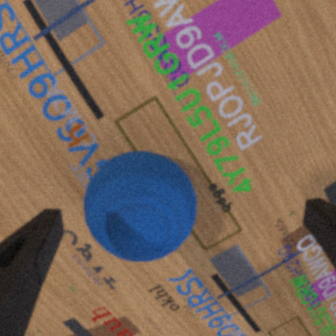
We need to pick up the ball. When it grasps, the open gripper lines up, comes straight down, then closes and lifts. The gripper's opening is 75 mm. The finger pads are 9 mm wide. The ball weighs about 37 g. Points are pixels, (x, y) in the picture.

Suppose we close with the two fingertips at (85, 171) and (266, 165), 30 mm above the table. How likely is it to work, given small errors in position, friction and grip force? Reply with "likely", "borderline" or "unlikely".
unlikely
